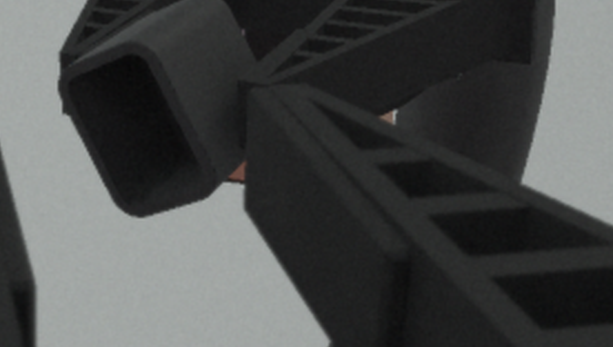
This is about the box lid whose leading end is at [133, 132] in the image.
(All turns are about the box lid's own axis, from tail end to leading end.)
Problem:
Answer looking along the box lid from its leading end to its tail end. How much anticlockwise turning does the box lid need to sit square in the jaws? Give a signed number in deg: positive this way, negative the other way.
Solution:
-28
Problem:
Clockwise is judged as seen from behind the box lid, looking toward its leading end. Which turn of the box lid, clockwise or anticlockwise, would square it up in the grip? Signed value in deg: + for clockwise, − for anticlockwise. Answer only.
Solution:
-28
